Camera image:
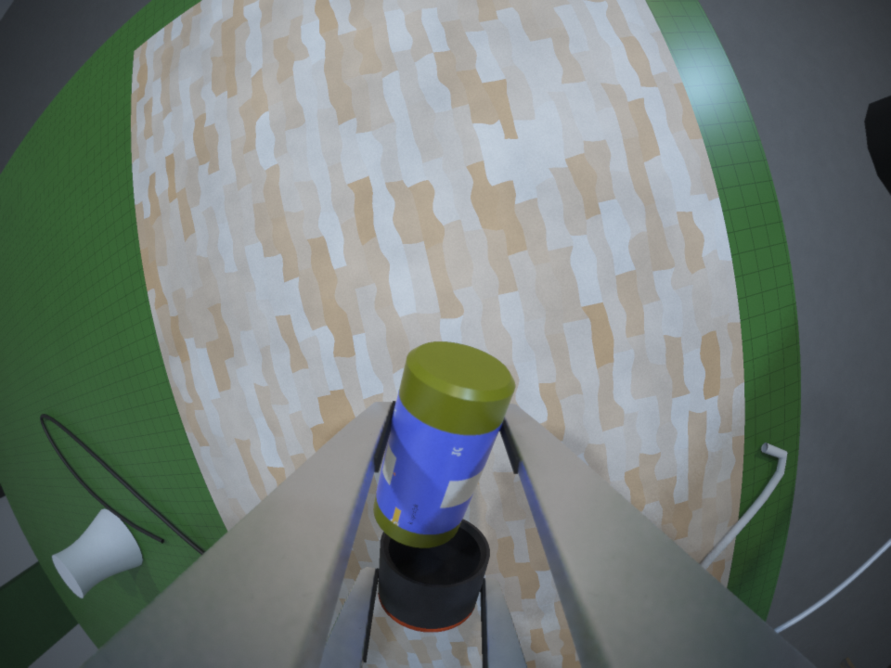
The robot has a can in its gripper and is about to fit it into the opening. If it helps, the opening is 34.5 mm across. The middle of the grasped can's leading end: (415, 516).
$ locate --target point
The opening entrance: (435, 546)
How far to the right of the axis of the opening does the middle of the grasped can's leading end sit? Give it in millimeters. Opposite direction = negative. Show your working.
Leading end at (415, 516), opening at (435, 546)
Gap along the axis ≈ 11.2 mm
Pushed straight in, it lands at (413, 538)
Its miss has a component of 23.1 px to the left
Scale that way ≈ 2.69 px/mm
Offset = 23.1 / 2.69 = 8.6 mm
Answer: -8.6
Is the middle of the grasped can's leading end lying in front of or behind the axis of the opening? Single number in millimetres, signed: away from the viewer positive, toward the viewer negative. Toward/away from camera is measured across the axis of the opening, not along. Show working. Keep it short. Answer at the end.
Leading end at (415, 516), opening at (435, 546)
Gap along the axis ≈ 11.2 mm
Pushed straight in, it lands at (413, 538)
Its miss has a component of 4.9 px away from the viewer
Scale that way ≈ 1.82 px/mm
Offset = 4.9 / 1.82 = 2.7 mm
Answer: 2.7
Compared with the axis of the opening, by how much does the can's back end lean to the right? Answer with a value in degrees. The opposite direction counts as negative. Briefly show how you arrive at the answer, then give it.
Leading end at (415, 516)
50 mm back along its center line: (451, 405)
If it were straight, that would be at (430, 392)
The difference has a component of 21.8 px to the right
At about 3.37 px/mm, that's 21.8 / 3.37 = 6.5 mm
Its back end leans asin(6.5 / 50) = 7° that way, so its leading end points to the left
Answer: 7
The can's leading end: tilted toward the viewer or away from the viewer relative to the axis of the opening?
away
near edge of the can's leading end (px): (410, 545)
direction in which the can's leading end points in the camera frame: [-0.25, 0.90, 0.36]
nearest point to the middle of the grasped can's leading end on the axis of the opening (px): (439, 524)
